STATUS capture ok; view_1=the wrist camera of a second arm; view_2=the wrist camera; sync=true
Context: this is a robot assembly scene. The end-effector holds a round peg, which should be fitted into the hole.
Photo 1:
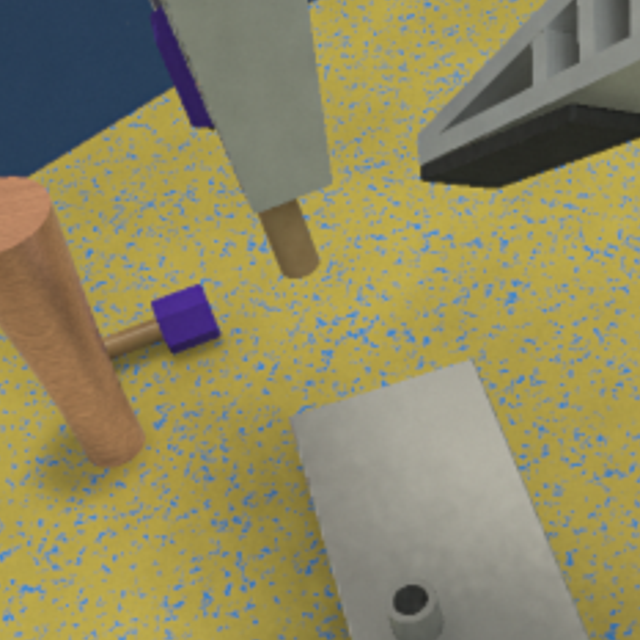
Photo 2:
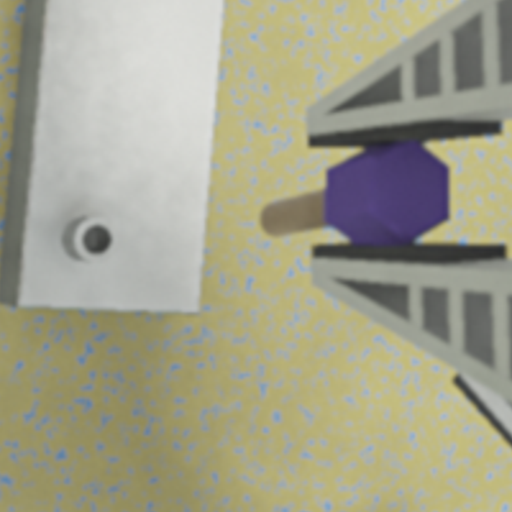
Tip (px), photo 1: (301, 267)
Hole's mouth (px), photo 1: (410, 599)
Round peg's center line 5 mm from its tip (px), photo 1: (287, 233)
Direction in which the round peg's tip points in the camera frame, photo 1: [0.18, 0.68, 0.71]
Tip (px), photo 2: (274, 219)
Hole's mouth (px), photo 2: (97, 239)
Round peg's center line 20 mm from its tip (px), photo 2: (351, 202)
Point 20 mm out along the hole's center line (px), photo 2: (140, 241)
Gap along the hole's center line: 65.3 mm
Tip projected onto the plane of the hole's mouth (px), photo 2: (97, 220)
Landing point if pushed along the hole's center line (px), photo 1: (403, 582)

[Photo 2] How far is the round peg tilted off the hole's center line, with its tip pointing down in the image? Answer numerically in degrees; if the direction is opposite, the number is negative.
5.6

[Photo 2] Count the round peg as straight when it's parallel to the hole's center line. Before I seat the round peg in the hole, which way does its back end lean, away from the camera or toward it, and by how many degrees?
Toward the camera, by 2.5 degrees.

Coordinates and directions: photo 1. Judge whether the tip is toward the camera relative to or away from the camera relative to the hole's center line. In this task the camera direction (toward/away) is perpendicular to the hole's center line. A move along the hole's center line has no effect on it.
Away

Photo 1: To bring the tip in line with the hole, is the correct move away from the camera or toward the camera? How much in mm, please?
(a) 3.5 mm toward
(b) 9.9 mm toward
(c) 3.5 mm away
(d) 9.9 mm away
a
